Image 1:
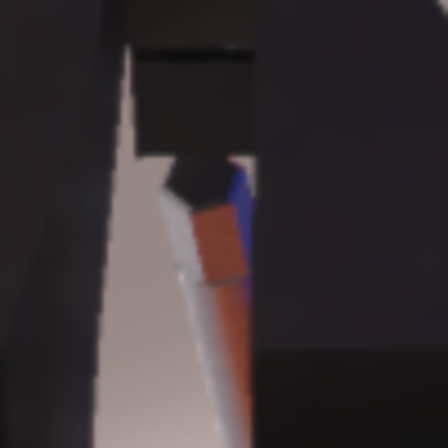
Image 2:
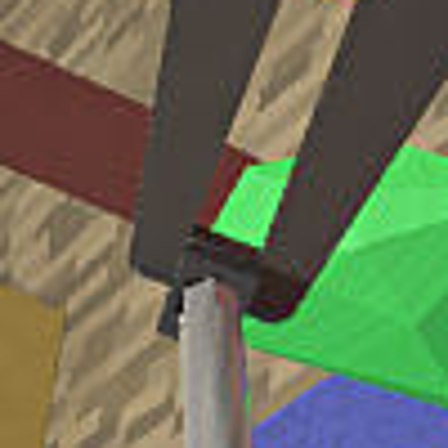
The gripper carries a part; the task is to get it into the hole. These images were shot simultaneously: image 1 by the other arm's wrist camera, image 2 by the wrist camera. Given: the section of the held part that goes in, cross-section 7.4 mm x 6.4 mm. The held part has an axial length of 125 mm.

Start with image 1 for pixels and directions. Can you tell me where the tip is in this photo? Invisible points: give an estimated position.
(201, 176)
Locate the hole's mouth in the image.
(199, 110)
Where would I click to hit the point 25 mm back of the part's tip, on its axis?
(240, 350)
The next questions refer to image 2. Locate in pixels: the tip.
(209, 304)
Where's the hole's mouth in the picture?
(206, 305)
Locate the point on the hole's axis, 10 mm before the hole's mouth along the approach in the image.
(203, 322)
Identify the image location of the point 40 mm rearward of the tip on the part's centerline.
(218, 433)
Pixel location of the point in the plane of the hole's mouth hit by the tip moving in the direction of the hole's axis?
(211, 294)
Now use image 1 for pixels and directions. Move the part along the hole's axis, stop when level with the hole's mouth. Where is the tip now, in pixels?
(199, 122)
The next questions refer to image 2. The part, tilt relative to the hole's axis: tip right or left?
left
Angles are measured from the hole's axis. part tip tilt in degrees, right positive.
-3
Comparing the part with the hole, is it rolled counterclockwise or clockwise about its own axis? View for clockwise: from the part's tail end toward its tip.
counterclockwise
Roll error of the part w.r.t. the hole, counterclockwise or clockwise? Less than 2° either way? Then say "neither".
counterclockwise
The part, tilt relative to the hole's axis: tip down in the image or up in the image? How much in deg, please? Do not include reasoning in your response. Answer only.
up, 8°
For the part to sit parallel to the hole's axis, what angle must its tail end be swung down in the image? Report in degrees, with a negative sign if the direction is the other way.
-8
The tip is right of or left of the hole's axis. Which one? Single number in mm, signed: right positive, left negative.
1
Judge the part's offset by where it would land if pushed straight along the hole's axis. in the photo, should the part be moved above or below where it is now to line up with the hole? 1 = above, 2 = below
2
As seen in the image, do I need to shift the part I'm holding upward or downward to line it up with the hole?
downward
